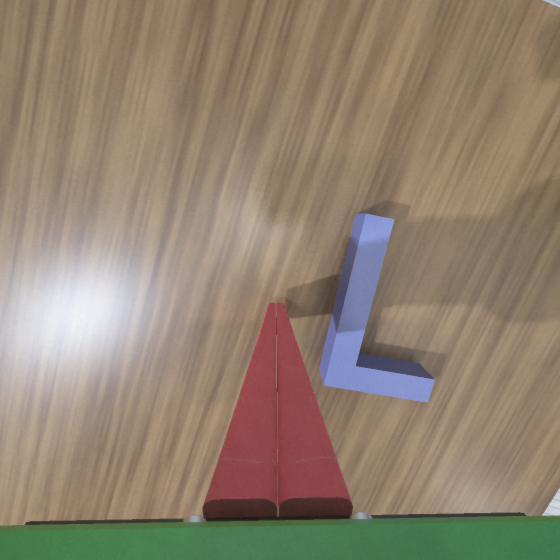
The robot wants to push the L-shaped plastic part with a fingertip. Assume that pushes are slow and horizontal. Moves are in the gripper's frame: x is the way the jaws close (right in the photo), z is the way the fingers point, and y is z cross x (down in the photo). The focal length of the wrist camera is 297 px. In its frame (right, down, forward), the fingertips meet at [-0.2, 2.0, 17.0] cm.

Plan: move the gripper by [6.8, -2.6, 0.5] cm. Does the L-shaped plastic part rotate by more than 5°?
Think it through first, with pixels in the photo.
The push goes from [276, 315] to [398, 269].
In the photo, it goes mostly right.
The center of mass is at [363, 327].
The push's line passes above the center of mass.
Pushing right, above the center of mass, turns it clockwise.
Answer: Yes
